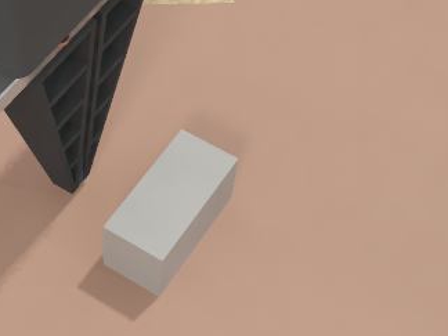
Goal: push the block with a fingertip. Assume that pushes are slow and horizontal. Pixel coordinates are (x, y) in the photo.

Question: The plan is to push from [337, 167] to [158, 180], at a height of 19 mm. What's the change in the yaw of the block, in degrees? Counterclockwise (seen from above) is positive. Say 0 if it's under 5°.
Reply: 44
